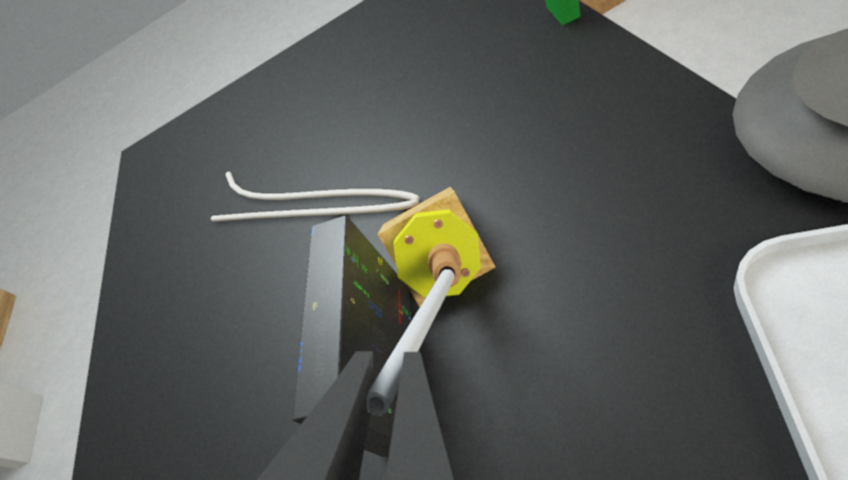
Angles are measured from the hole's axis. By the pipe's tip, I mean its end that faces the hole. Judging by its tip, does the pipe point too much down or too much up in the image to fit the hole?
up
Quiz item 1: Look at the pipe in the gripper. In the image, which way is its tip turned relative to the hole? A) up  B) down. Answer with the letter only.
A
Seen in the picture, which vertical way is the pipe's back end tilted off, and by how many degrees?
Down, 2°
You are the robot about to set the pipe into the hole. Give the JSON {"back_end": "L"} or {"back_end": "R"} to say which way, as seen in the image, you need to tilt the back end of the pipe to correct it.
{"back_end": "R"}
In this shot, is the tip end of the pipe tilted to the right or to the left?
It's tilted to the right.
